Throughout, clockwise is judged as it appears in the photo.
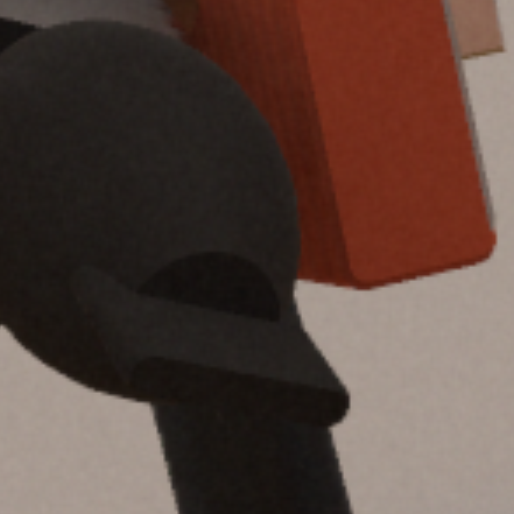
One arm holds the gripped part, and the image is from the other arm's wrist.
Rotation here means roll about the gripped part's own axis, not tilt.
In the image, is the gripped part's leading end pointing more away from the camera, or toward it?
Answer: Toward
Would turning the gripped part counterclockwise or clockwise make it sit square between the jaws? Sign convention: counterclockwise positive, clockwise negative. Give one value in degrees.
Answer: 26
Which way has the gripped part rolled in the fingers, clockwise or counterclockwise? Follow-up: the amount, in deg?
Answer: 26° clockwise
